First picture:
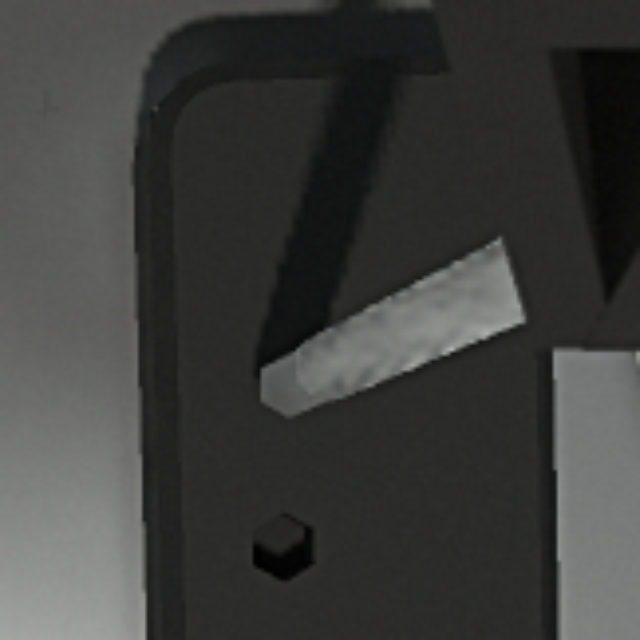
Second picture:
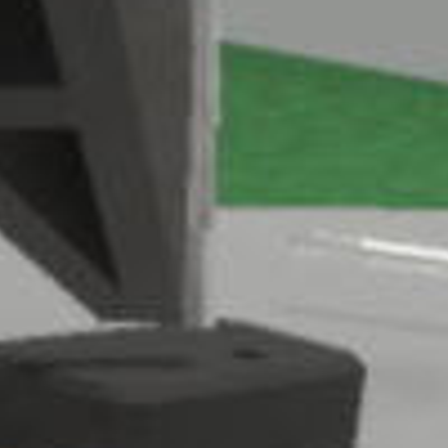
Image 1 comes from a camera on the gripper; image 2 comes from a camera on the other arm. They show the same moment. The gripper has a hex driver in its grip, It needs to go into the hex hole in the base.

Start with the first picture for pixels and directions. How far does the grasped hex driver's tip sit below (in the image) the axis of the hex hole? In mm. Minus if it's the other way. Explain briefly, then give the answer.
Leading end at [287, 385], hex hole at [283, 547]
Gap along the axis ≈ 3.5 mm
Pushed straight in, it lands at [279, 387]
Its miss has a component of 159.9 px toward the top of the picture
Scale that way ≈ 18.08 px/mm
Offset = 159.9 / 18.08 = 8.8 mm
Final answer: -8.8

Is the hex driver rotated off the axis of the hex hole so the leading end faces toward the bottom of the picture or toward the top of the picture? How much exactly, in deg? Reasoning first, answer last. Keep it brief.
Leading end at [287, 385]
30 mm back along its center line: [429, 319]
If it were straight, that would be at [372, 369]
The difference has a component of 49.9 px toward the top of the picture
At about 22.2 px/mm, that's 49.9 / 22.2 = 2.2 mm
Its back end leans asin(2.2 / 30) = 4° that way, so its leading end points toward the bottom of the picture
Final answer: Down, 4 deg

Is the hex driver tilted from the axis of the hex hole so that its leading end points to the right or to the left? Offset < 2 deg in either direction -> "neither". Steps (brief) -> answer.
Leading end at [287, 385]
30 mm back along its center line: [429, 319]
If it were straight, that would be at [372, 369]
The difference has a component of 56.4 px to the right
At about 22.13 px/mm, that's 56.4 / 22.13 = 2.5 mm
Its back end leans asin(2.5 / 30) = 5° that way, so its leading end points to the left
Final answer: Left
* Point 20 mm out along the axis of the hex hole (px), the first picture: [335, 556]
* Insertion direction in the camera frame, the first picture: [0.01, -0.06, 1.00]
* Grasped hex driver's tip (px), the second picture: [197, 327]
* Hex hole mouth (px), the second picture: [247, 354]
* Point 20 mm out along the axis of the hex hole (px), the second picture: [272, 160]
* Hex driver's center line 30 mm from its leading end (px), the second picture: [198, 16]
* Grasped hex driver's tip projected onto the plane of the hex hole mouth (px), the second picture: [192, 361]

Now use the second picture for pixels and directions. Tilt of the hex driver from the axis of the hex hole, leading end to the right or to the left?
Right

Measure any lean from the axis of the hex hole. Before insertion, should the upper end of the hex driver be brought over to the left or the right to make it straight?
right

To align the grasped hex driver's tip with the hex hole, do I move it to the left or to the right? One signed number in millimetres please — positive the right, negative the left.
+5.4

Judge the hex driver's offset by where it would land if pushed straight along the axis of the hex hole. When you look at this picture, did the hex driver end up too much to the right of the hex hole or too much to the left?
left
